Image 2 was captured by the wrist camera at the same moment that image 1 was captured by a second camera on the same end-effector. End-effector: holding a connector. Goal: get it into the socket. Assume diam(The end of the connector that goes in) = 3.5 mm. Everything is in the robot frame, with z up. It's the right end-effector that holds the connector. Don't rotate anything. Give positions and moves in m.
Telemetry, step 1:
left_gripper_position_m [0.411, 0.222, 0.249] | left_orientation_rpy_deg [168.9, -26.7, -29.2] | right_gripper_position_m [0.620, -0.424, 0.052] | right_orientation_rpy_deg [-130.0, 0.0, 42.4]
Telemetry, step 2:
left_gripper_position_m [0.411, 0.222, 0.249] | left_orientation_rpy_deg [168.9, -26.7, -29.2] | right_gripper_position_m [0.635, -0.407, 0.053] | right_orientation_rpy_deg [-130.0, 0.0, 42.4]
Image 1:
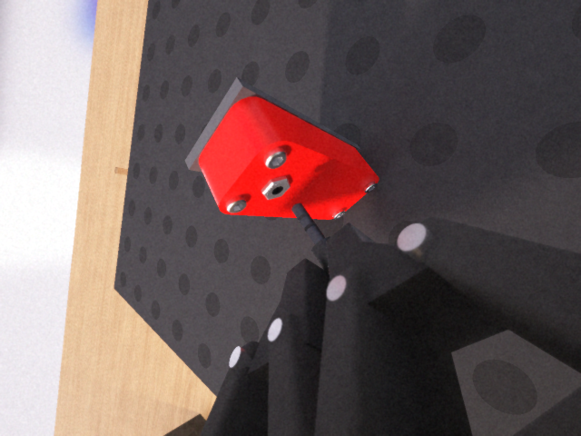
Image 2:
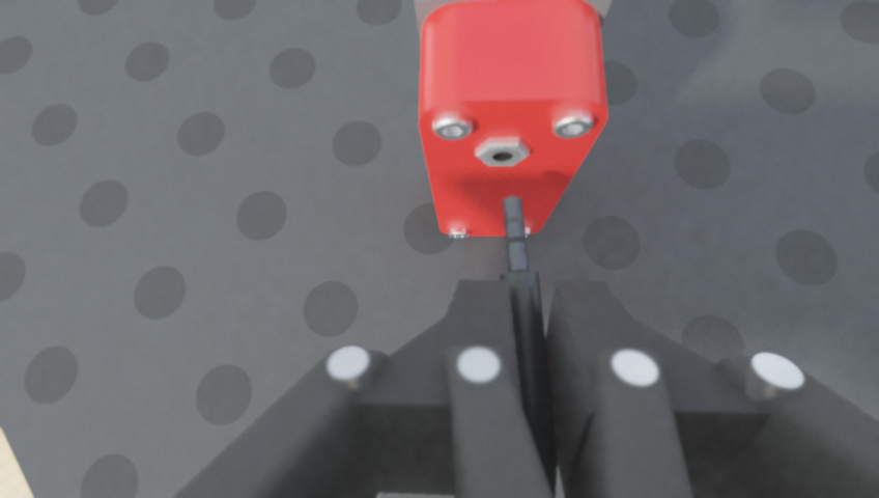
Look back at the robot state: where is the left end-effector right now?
[0.411, 0.222, 0.249]
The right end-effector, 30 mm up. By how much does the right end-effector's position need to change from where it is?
[0.000, 0.000, 0.030]
